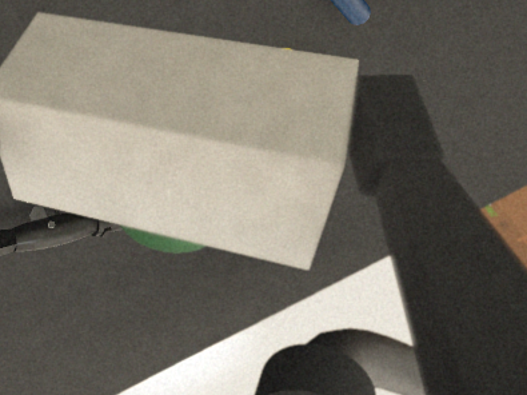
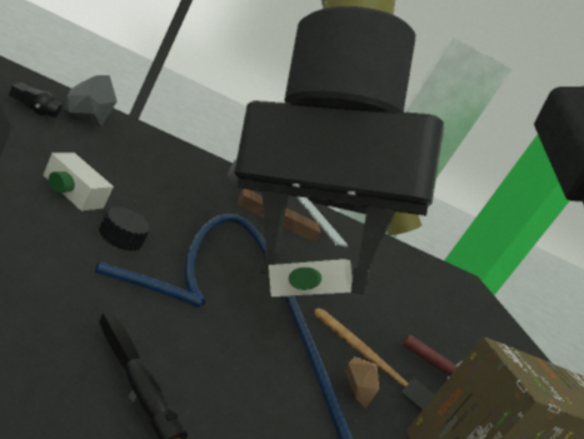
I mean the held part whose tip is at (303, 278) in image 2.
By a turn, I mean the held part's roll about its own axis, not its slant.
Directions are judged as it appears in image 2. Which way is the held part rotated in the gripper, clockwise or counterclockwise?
Counterclockwise
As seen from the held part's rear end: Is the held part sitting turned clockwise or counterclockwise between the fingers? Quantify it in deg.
Clockwise, 16°
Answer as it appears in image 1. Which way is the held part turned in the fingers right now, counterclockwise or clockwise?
Clockwise
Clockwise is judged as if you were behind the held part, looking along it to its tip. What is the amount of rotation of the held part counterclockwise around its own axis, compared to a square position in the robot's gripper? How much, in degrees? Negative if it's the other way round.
-16
